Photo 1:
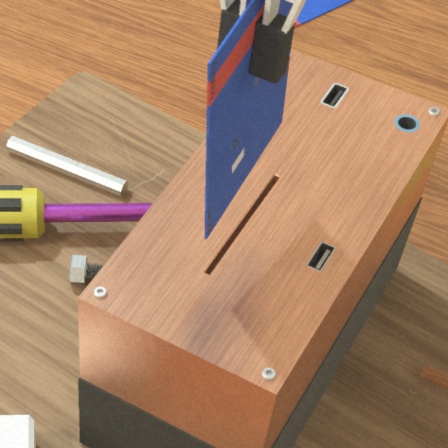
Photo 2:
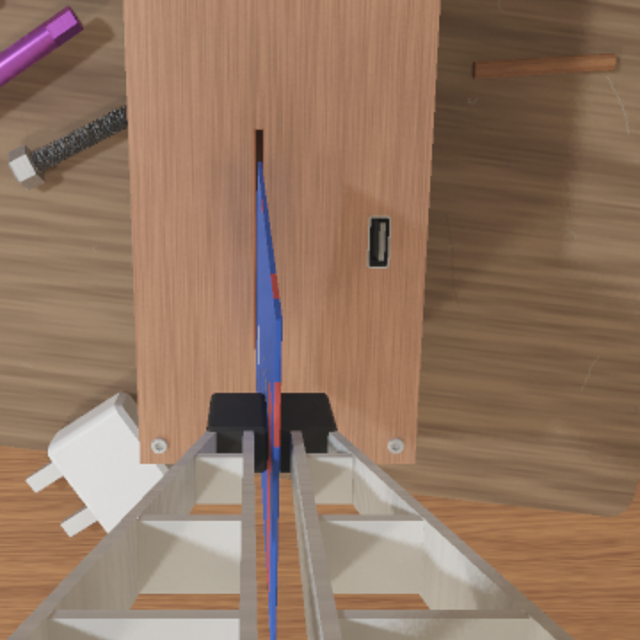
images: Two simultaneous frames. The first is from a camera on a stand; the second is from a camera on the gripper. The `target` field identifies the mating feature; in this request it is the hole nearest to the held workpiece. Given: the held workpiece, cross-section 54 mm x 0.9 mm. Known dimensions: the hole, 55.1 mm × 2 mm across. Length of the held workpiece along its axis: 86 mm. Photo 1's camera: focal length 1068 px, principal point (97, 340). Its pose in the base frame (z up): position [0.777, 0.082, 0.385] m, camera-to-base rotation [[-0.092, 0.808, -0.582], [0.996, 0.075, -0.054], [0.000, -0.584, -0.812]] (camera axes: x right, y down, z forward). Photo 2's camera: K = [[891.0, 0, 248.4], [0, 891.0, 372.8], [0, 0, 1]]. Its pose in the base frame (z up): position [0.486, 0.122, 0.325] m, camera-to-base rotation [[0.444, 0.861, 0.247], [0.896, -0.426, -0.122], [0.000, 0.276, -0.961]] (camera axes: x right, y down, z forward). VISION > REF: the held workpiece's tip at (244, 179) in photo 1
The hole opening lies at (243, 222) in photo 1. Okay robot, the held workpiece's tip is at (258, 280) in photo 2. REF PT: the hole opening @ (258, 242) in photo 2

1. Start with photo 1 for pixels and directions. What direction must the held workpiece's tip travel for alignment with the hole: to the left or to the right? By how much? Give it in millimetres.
2.1 mm right
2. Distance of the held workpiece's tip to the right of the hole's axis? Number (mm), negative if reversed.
-2.1
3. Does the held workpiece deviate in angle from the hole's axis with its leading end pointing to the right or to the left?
Right
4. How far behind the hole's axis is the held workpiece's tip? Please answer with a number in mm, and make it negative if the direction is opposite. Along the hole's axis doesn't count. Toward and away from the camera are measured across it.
-4.7
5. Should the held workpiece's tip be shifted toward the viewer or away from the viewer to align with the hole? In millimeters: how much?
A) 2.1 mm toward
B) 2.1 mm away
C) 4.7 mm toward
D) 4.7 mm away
D
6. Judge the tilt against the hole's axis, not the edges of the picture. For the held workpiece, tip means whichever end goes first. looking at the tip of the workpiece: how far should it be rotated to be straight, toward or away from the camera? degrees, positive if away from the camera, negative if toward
-10°
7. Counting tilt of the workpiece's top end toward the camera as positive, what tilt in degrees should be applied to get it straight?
-10°
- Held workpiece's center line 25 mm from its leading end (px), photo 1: (247, 133)
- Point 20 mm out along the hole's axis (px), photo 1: (249, 183)
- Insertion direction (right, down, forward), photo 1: [0.00, 0.58, 0.81]
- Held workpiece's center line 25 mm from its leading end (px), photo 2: (262, 324)
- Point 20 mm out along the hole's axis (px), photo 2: (259, 253)
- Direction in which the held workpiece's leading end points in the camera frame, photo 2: [-0.02, -0.45, 0.89]
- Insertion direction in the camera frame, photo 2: [0.00, -0.28, 0.96]
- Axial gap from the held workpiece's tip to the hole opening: 26.3 mm
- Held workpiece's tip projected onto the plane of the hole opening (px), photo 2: (257, 262)
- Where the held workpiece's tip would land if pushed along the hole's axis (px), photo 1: (235, 231)
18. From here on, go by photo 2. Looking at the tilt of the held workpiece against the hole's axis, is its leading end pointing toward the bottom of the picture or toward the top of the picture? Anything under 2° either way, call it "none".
Up
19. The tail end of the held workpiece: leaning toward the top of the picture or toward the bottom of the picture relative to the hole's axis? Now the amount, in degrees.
10° down
